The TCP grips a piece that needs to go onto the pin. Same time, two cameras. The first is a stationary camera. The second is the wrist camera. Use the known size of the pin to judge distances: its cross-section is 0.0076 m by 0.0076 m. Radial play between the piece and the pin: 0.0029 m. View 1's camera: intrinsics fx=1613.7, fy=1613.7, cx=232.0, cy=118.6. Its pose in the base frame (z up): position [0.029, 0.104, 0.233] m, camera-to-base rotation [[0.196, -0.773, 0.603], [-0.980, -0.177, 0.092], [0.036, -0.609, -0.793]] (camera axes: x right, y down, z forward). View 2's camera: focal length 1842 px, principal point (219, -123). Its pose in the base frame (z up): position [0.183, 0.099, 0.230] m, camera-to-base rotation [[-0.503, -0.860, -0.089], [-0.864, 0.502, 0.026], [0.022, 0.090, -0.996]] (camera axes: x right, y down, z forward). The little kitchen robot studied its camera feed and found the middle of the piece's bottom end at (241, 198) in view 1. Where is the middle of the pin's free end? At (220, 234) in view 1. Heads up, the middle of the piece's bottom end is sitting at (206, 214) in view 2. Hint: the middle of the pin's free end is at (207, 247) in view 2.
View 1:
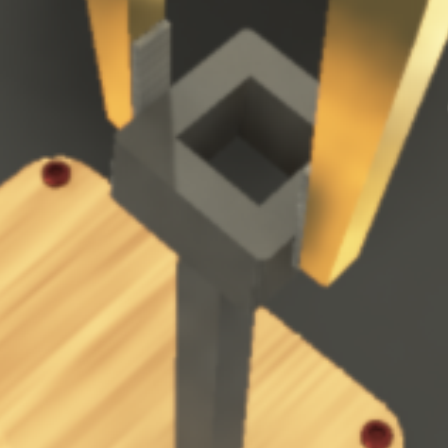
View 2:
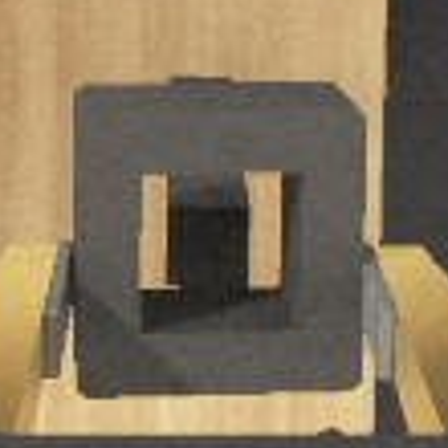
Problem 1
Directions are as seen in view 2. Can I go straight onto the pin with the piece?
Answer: Not yet. Tilt the piece's tail end 5° left, pivoting on its leading end. Shift the piece 4.1 mm away from the camera. Then guide it straight on.
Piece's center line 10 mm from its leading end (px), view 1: (251, 153)
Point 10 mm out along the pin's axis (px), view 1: (222, 188)
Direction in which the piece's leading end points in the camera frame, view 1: [-0.11, 0.58, 0.81]
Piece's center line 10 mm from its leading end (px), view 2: (218, 243)
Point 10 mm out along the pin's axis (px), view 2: (209, 280)
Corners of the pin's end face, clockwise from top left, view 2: (166, 206), (249, 207), (248, 288), (165, 287)
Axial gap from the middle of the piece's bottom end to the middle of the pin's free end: 3.6 mm
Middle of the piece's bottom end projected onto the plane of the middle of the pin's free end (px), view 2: (206, 203)
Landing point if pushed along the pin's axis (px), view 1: (240, 214)
